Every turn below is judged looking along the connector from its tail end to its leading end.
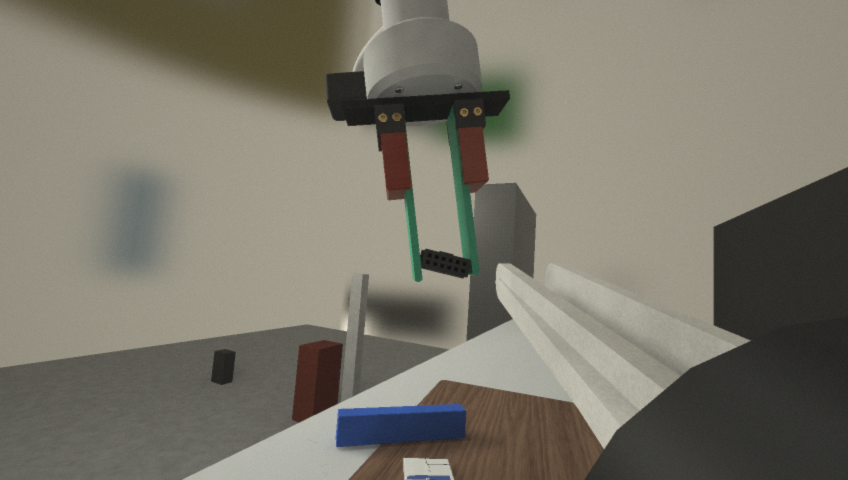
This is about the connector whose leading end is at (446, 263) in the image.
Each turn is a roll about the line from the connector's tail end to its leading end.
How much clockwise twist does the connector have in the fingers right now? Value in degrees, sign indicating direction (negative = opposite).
-20
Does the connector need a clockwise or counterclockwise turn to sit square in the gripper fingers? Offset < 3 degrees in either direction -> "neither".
Clockwise
